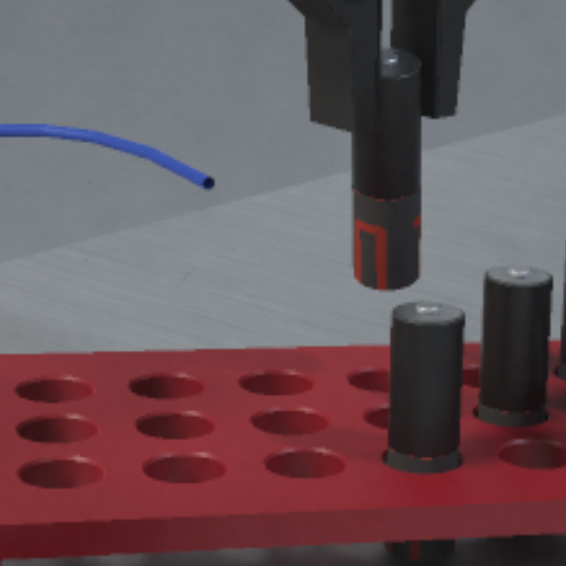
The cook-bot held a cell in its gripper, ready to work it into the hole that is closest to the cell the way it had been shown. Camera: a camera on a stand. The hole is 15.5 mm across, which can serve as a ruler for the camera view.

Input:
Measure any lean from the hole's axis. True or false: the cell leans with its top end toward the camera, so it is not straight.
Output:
True
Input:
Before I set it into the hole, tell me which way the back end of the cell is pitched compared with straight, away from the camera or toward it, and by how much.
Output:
Toward the camera by 15°
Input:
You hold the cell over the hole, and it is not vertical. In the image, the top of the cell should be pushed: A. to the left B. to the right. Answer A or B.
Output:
B
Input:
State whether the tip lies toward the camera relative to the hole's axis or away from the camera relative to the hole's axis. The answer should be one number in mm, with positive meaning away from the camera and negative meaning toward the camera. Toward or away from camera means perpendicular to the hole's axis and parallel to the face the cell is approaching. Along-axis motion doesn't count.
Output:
-1.1
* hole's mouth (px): (384, 379)
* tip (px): (387, 274)
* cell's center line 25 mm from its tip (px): (386, 171)
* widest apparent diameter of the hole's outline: 71 px
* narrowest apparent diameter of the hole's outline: 24 px
